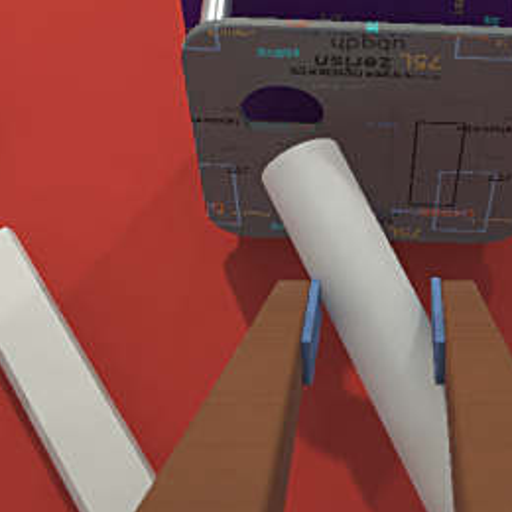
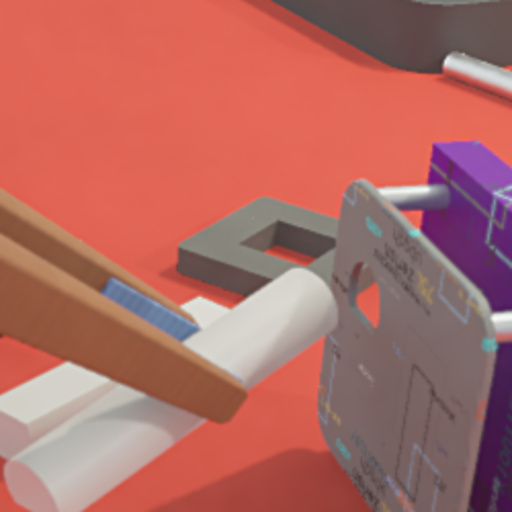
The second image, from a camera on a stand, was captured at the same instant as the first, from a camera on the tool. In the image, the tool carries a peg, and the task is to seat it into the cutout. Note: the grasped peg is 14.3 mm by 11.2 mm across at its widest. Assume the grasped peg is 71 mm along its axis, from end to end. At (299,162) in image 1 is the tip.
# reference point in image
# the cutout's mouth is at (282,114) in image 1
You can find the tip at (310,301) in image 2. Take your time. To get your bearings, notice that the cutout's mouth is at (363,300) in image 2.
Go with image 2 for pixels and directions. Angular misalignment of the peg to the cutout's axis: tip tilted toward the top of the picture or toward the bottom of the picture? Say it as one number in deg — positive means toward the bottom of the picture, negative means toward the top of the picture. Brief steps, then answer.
Tip at (310,301)
50 mm back along its center line: (121,433)
If it were straight, that would be at (55,323)
The difference has a component of 112.9 px toward the bottom of the picture
At about 5.58 px/mm, that's 112.9 / 5.58 = 20.2 mm
Its rear end leans asin(20.2 / 50) = 24° that way, so its tip points toward the top of the picture
Answer: -24

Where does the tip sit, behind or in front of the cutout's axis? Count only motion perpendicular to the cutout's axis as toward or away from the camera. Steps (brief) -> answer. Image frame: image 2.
Image 2: tip at (310,301), cutout at (363,300)
Image 1: tip at (299,162), cutout at (282,114)
Let g be the gap along the axis, d the offset away from image 2's camera, and s the offset downward in image 2
s ≈ -0.6 mm
In image 2 it looks 10.2 mm out along the axis: 0.92 g + 0.39 d = 10.2
In image 1 it looks 3.6 mm across the axis (right is positive): -0.83 d + 0.55 s = 3.6
Solving: g = 13.1 mm, d = -4.7 mm
Answer: in front

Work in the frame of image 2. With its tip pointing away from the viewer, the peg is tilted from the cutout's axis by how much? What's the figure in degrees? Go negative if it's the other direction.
19

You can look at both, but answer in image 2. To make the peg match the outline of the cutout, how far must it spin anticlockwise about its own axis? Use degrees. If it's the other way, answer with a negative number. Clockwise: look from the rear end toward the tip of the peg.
-3
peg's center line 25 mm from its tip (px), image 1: (363,287)
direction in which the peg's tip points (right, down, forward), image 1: [-0.45, -0.85, 0.27]
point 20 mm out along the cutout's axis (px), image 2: (268,308)
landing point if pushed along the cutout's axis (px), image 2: (372,296)
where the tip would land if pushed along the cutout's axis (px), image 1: (303,104)

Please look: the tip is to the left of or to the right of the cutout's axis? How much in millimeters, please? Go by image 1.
3.7 mm right

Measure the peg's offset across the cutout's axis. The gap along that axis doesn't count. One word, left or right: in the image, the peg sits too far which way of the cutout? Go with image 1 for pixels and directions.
right
